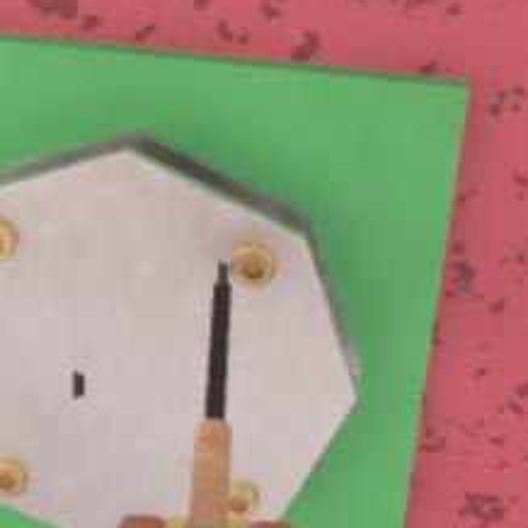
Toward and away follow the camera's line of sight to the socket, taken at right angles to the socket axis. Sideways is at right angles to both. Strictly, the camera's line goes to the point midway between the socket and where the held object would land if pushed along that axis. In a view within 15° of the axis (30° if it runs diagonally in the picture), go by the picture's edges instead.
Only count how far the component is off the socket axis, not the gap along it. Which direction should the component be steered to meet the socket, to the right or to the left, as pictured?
It should be steered to the left.

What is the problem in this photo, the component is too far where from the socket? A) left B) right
B

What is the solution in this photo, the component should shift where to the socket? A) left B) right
A

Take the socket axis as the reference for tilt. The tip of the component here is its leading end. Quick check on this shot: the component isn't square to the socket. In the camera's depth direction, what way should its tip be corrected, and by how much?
Away from the camera, 8°

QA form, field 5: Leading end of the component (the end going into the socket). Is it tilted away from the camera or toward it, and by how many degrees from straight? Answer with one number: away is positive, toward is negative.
-8°

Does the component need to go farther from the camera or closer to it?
Farther from the camera, by 28.3 mm.

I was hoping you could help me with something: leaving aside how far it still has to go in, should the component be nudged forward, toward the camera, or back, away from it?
back

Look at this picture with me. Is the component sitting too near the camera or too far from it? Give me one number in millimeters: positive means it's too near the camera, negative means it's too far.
+28.3 mm

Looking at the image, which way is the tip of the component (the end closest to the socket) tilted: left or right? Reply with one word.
left
